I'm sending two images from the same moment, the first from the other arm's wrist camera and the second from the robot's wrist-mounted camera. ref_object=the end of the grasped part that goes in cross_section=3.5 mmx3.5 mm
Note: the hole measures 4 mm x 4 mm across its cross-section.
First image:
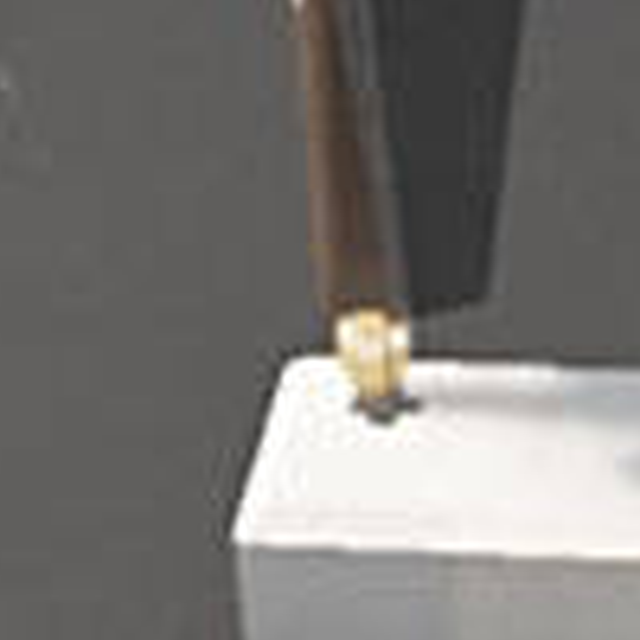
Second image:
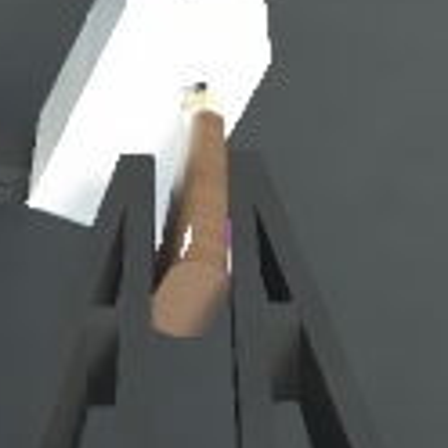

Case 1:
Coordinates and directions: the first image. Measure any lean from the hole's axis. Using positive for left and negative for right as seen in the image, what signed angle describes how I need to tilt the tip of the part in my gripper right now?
-4°

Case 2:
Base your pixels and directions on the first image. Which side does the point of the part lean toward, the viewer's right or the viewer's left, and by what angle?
The viewer's left, 4°

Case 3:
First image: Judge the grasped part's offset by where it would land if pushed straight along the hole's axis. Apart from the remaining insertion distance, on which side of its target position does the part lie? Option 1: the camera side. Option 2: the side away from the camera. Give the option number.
2

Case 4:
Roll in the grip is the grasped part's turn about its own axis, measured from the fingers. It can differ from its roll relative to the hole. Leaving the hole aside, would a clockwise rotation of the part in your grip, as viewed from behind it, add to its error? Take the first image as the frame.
Yes

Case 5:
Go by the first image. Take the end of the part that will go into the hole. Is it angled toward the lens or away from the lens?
Away from the lens

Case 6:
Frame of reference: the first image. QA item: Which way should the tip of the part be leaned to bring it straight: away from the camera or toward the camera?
The tip should be leaned 3° toward the camera.

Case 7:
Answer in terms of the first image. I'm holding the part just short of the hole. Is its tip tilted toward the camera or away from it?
Away from the camera.
